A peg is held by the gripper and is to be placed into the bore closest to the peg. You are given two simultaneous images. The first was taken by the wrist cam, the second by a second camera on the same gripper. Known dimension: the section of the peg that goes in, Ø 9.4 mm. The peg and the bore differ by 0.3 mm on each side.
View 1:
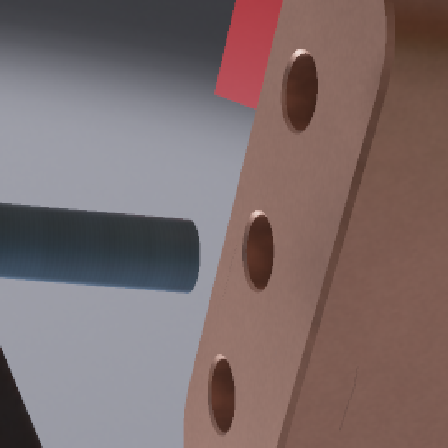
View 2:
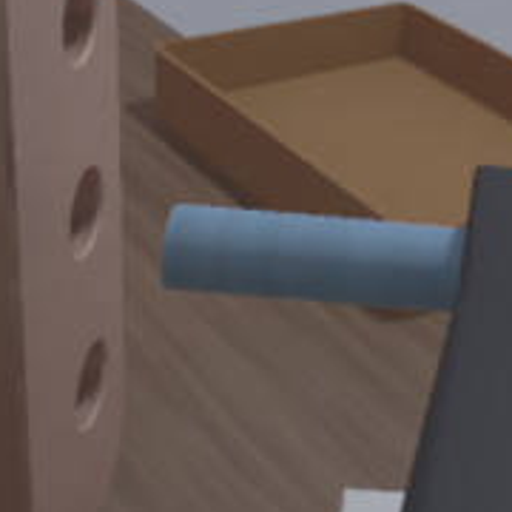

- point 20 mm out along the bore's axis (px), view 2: (263, 226)
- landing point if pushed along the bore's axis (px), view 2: (73, 238)
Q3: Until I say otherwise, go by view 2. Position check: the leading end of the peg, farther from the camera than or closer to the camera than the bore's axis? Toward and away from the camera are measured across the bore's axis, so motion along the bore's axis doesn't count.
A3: closer
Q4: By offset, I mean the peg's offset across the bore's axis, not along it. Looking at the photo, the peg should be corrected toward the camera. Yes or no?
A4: No
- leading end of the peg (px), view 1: (187, 256)
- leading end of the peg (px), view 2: (173, 246)
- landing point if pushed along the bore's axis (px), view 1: (270, 262)
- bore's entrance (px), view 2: (87, 211)
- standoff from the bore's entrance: 10.9 mm
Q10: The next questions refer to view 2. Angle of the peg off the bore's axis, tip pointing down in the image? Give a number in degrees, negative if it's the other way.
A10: 0.0
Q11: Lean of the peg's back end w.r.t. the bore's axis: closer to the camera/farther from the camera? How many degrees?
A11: 0.0°
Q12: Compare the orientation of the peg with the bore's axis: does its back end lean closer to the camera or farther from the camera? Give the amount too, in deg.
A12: 0.0°
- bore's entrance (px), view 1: (257, 251)
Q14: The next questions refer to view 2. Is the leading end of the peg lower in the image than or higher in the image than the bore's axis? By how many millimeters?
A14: lower, 3.1 mm
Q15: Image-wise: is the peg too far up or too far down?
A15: Too far down
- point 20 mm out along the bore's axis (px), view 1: (111, 238)
